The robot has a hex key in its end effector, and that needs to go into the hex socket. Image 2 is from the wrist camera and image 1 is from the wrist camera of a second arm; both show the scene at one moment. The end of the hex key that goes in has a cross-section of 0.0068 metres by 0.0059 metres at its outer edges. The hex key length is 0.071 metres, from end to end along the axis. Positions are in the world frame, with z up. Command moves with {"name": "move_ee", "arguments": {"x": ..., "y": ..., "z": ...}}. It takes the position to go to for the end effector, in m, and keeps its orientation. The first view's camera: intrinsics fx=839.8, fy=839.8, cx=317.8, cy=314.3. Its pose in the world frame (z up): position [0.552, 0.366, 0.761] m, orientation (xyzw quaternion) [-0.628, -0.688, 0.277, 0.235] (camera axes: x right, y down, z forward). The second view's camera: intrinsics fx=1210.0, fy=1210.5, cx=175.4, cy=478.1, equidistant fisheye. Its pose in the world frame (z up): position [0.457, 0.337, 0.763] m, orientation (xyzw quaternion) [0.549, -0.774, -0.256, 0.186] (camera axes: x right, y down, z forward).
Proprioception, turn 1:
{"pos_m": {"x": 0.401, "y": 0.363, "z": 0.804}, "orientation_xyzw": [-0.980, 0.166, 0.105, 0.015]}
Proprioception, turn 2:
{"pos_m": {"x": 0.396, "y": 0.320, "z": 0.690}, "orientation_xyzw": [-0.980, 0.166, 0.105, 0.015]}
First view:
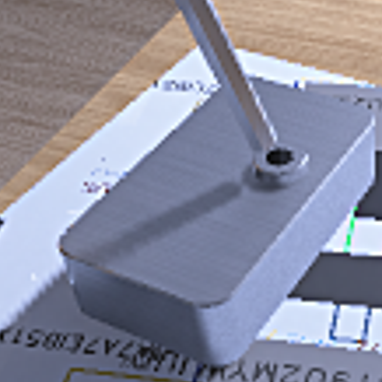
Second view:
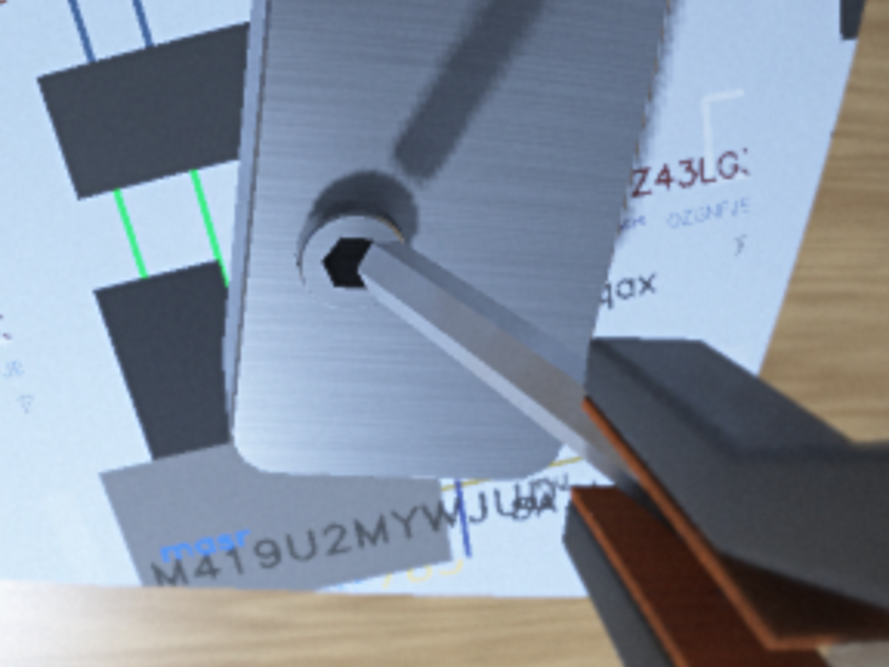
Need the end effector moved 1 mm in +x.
{"name": "move_ee", "arguments": {"x": 0.397, "y": 0.320, "z": 0.690}}

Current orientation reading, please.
[-0.980, 0.166, 0.105, 0.015]

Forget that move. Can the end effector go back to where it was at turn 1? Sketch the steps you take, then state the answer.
Now at {"x": 0.396, "y": 0.320, "z": 0.690}
Move by {"x": 0.005, "y": 0.043, "z": 0.114}
x: 0.396 + 0.005 = 0.401
y: 0.320 + 0.043 = 0.363
z: 0.690 + 0.114 = 0.804
Final answer: {"name": "move_ee", "arguments": {"x": 0.401, "y": 0.363, "z": 0.804}}
